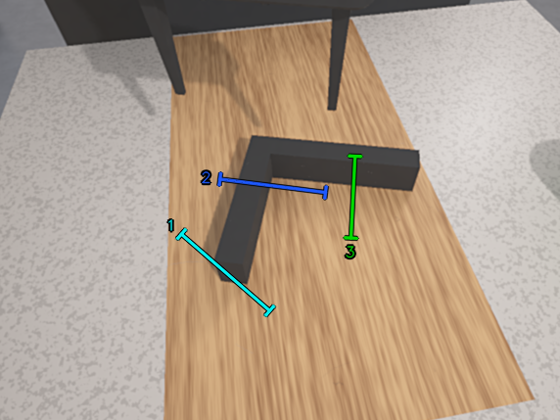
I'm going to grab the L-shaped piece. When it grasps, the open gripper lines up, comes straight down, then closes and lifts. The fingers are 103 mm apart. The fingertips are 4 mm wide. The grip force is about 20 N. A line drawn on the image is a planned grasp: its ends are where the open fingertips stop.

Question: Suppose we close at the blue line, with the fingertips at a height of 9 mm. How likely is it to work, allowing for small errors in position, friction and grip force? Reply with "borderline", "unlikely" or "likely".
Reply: likely
